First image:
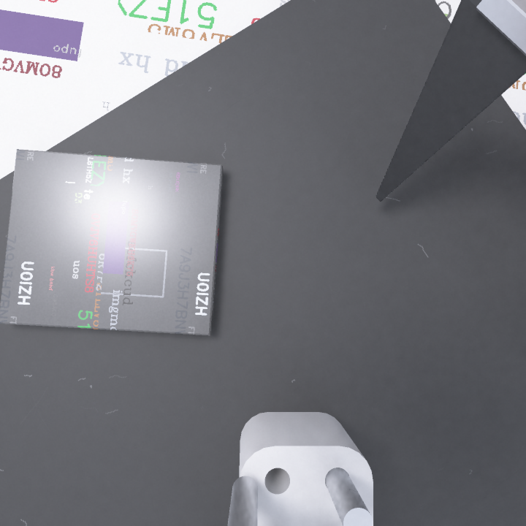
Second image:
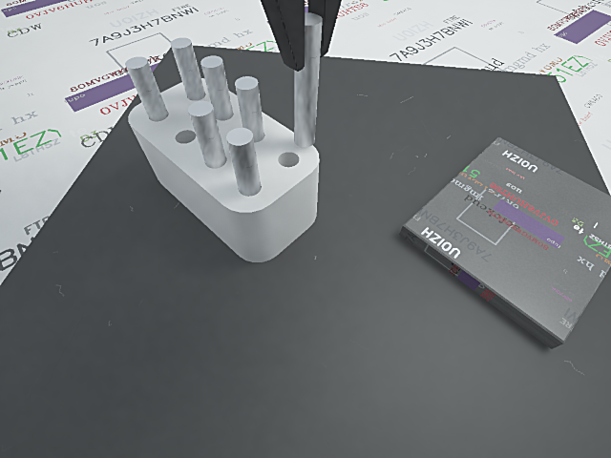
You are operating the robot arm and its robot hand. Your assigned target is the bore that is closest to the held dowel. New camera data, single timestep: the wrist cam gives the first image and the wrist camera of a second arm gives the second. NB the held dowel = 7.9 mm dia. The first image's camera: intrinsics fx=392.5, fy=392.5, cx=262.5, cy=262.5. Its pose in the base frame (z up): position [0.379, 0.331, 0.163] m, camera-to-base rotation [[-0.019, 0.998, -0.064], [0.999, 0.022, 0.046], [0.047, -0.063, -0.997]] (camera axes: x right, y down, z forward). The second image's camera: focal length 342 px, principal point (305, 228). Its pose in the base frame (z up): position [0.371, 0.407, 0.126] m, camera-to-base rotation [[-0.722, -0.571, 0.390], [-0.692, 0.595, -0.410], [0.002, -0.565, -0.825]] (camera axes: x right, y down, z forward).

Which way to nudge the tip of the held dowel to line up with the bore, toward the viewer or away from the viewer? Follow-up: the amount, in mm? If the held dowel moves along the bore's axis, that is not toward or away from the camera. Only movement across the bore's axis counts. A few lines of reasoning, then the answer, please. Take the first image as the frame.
The first image: tip at (245, 489), bore at (277, 481)
The second image: tip at (304, 140), bore at (288, 159)
Let g be the gap along the axis, d the offset away from the first image's camera, and s the offset to the right in the first image
s ≈ -10.3 mm
In the first image it looks 0.4 mm out along the axis: 0.44 g + 0.9 d + 0.07 s = 0.4
In the second image it looks 6.8 mm out along the axis: 0.72 g + 0.46 d - 0.52 s = 6.8
Solving: g = 1.8 mm, d = 0.4 mm
=> toward, 0.4 mm

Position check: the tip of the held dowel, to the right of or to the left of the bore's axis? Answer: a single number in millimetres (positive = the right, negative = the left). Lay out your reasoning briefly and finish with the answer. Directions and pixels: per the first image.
Tip at (245, 489), bore at (277, 481)
Gap along the axis ≈ 1.7 mm
Pushed straight in, it lands at (245, 486)
Its miss has a component of 32.7 px to the left
Scale that way ≈ 3.16 px/mm
Offset = 32.7 / 3.16 = 10.3 mm
=> -10.3

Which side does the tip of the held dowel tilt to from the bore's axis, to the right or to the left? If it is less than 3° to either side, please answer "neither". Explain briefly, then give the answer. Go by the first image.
Tip at (245, 489)
10 mm back along its center line: (243, 506)
If it were straight, that would be at (245, 506)
The difference has a component of 1.3 px to the left
At about 3.51 px/mm, that's 1.3 / 3.51 = 0.4 mm
Its rear end leans asin(0.4 / 10) = 2° that way, so its tip points to the right
=> neither

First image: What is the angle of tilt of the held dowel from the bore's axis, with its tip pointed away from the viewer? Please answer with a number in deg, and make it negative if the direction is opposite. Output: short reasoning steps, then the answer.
If it were straight, the held dowel would be seen about 26° from end-on
It's seen about 26° from end-on
Its rear end leans 26 - 26 = 0°
=> 0
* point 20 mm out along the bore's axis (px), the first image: (283, 517)
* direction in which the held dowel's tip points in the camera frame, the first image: [-0.01, 0.06, 1.00]
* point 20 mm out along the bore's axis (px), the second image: (286, 114)
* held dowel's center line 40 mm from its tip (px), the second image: (307, 31)
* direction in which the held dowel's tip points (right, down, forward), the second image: [-0.03, 0.59, 0.81]
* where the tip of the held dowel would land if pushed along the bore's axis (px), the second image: (304, 144)

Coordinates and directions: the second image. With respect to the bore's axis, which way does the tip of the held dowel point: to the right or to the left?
left

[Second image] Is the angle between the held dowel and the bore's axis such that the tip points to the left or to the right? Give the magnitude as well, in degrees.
left, 2°
